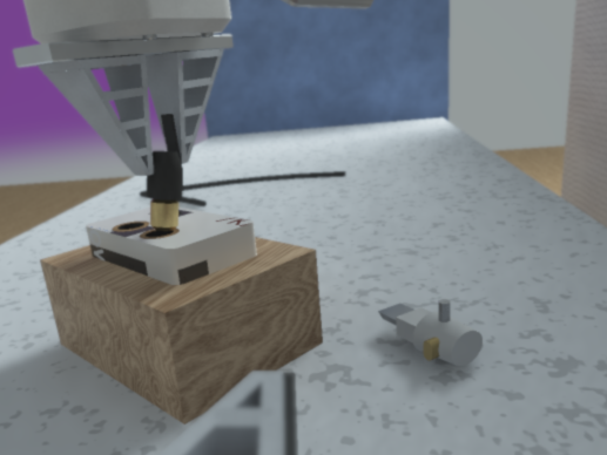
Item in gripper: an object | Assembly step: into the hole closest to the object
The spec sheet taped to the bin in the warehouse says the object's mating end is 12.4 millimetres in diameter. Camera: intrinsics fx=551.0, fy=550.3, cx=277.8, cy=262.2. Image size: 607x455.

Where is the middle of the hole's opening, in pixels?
[159, 233]

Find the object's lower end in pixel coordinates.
[164, 229]

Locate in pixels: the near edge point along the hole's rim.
[160, 236]

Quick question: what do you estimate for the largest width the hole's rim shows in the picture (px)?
29

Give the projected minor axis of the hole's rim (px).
7

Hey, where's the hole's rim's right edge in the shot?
[174, 231]

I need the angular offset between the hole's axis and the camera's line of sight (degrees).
75

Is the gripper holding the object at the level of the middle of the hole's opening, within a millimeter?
Yes

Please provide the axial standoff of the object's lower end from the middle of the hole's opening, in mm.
1.0

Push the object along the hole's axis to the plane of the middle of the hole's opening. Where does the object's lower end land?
[164, 231]

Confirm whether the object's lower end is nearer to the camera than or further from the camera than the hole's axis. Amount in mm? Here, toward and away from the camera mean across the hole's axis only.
2.2 mm further

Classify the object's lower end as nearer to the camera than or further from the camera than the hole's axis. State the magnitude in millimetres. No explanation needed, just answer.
2.2 mm further

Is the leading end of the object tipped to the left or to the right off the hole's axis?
Left

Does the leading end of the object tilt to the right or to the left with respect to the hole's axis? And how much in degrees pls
10° left
